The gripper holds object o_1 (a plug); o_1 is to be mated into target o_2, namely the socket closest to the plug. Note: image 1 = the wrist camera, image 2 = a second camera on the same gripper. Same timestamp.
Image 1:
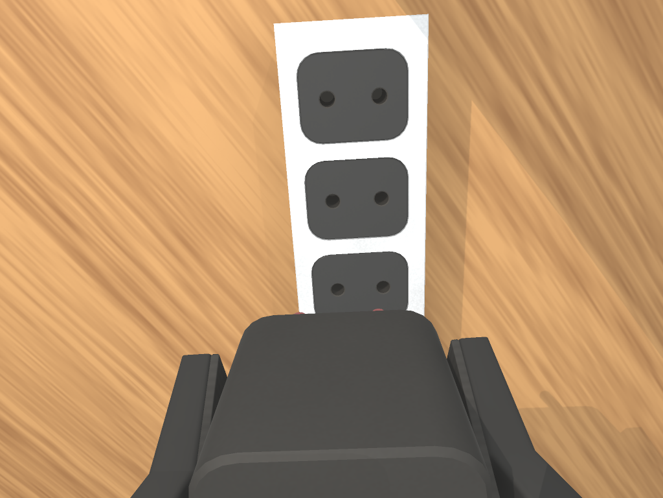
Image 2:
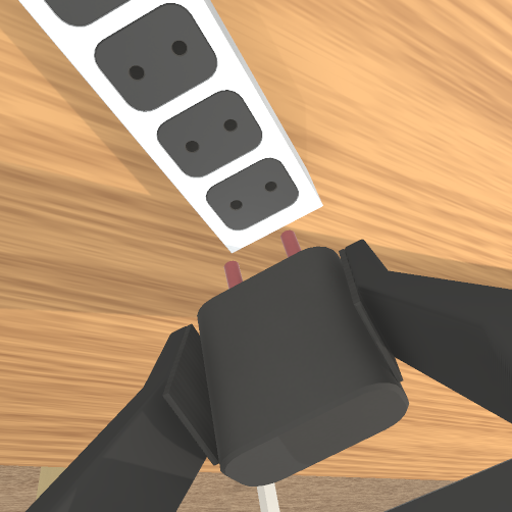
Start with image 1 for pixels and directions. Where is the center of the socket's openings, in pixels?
(357, 200)

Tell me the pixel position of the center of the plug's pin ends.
(339, 317)

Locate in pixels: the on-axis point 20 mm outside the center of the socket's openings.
(360, 216)

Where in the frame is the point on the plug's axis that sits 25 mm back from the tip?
(339, 376)

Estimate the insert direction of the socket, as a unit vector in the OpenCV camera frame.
[-0.01, -0.37, 0.93]

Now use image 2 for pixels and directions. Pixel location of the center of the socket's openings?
(211, 136)

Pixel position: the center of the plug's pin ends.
(259, 249)

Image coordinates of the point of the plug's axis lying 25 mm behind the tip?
(279, 315)

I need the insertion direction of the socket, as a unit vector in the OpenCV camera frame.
[-0.23, -0.62, 0.75]

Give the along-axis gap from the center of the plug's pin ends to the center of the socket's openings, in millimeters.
83.2

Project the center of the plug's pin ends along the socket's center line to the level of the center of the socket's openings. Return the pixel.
(225, 117)

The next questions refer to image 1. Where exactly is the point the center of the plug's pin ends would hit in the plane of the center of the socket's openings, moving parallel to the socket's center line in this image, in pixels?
(333, 212)

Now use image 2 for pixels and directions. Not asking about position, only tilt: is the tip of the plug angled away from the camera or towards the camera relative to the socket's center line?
Towards

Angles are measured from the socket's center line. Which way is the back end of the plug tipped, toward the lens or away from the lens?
Away from the lens

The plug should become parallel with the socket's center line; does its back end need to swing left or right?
Left

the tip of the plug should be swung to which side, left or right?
right

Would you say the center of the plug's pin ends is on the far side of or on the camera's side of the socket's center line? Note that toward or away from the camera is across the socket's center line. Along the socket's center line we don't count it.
Camera's side

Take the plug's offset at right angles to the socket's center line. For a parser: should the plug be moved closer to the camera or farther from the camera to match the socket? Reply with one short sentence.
It should be moved farther from the camera.

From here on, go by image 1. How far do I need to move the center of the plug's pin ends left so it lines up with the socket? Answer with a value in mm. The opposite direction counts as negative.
-10.0

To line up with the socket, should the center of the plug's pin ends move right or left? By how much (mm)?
10.0 mm right

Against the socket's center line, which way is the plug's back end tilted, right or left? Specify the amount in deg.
1 degree left

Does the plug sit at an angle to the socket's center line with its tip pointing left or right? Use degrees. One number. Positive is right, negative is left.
1
